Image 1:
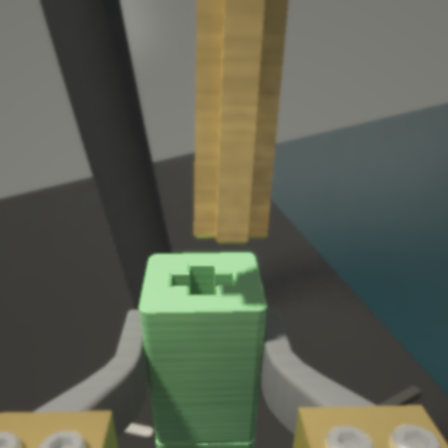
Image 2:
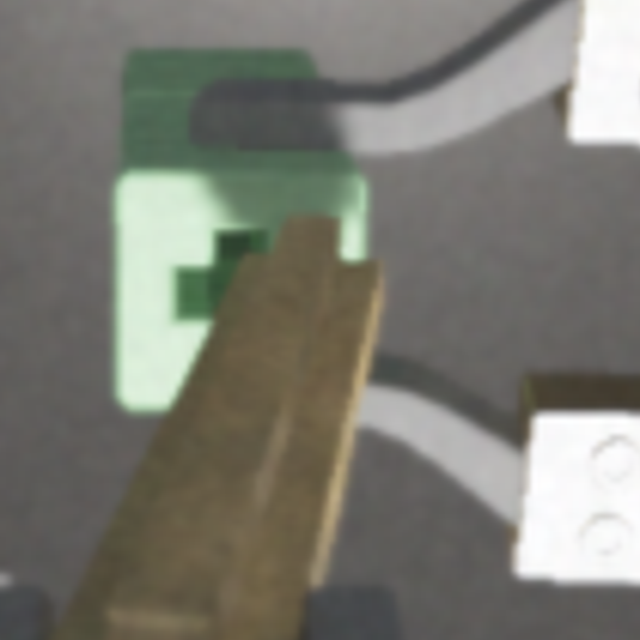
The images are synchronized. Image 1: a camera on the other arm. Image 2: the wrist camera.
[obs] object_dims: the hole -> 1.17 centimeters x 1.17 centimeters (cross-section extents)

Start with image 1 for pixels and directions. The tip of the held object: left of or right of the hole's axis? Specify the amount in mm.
right, 4.6 mm
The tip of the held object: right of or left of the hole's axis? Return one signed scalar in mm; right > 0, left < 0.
4.6
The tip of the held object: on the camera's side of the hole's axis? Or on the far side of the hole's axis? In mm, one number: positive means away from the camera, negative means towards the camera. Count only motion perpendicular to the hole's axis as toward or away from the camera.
-5.5
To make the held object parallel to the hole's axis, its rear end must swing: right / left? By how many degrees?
left, 2°
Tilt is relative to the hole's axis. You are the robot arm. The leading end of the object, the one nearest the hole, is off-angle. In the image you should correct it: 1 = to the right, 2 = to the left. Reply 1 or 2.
1
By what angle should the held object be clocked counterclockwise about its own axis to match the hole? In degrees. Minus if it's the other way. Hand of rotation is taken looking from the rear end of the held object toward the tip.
0
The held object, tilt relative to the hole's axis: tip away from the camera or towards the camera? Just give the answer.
towards
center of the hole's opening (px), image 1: (202, 278)
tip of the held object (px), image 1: (229, 235)
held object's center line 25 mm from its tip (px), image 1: (239, 47)
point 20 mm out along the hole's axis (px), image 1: (200, 165)
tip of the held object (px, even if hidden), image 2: (312, 282)
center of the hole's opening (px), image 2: (238, 295)
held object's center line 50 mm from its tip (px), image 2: (238, 495)
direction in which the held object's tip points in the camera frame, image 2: [0.15, -0.49, 0.86]
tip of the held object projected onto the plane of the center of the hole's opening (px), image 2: (303, 246)
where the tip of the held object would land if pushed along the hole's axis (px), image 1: (228, 293)
